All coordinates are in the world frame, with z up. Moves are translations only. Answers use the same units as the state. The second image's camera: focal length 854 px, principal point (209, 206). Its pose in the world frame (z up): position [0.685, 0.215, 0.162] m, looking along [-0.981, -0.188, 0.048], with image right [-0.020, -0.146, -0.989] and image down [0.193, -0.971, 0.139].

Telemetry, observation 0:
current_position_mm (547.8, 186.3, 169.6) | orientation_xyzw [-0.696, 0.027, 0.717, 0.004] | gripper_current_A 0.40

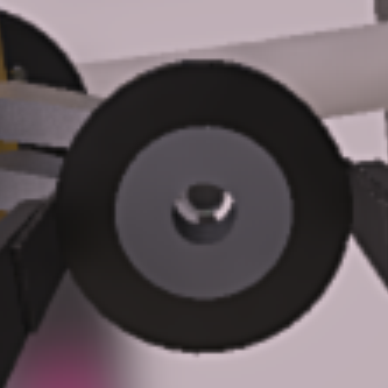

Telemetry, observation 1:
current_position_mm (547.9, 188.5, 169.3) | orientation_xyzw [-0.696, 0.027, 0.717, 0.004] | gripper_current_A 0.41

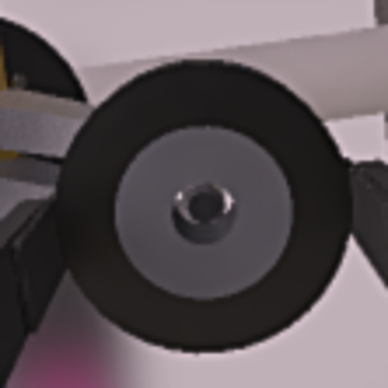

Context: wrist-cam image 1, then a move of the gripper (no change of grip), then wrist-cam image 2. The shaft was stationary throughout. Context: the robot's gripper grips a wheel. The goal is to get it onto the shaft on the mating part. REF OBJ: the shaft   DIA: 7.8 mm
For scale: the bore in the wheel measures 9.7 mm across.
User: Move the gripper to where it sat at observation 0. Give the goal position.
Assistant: (547.8, 186.3, 169.6)
